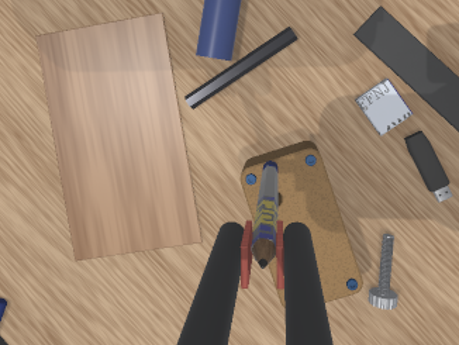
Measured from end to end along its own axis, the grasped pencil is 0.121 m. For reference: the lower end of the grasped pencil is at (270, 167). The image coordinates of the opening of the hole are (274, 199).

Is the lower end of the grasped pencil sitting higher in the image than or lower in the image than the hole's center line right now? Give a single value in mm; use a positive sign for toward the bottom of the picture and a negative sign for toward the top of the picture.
-16.0

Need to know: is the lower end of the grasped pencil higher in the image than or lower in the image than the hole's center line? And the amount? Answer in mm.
Higher, 16.0 mm

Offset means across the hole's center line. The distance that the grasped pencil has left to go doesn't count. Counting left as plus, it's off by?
1.8 mm

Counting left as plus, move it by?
-1.8 mm

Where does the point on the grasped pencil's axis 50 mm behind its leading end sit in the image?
(268, 193)

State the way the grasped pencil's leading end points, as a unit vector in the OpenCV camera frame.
[0.08, -0.02, 1.00]

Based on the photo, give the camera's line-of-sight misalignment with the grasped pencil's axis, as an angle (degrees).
11 degrees

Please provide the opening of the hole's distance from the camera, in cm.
25.0 cm

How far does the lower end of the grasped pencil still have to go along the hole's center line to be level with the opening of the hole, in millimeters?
Hard to tell when looking along the axis: roughly 0 to 15 mm. A side view would help.

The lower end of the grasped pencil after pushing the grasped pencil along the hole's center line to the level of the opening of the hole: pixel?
(270, 165)
